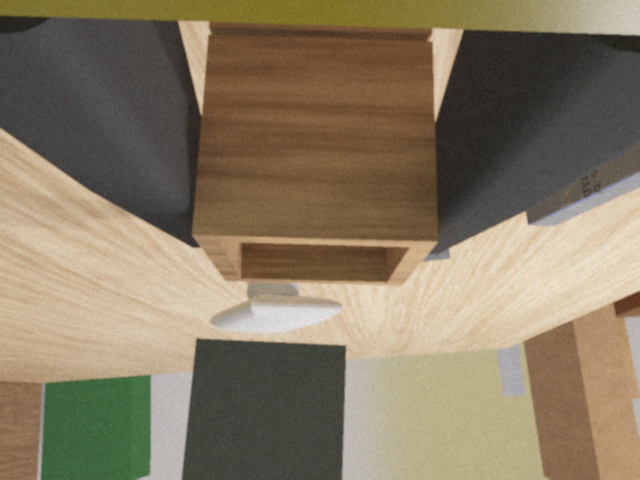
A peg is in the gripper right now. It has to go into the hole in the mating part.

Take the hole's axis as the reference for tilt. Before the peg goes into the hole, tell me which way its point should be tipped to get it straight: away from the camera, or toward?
Toward
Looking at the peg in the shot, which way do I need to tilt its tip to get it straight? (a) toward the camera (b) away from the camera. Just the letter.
a
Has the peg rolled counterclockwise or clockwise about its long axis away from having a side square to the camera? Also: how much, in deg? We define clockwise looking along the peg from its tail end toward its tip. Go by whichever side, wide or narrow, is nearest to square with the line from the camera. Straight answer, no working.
3.3° counterclockwise
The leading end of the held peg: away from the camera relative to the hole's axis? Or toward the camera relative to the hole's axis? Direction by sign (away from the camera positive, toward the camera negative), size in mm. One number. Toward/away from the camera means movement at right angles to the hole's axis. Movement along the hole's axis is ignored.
13.4
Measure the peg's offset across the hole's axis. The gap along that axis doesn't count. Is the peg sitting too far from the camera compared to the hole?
Yes
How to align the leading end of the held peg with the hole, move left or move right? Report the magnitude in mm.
6.8 mm right
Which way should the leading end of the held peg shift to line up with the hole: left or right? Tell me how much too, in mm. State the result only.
6.8 mm right
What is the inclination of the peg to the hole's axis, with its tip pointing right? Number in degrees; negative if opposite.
1.2
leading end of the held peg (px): (275, 350)
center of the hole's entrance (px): (314, 264)
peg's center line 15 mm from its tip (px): (269, 430)
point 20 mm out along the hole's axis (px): (311, 377)
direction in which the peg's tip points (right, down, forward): [0.04, -0.95, 0.30]
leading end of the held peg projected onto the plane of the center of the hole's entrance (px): (278, 277)
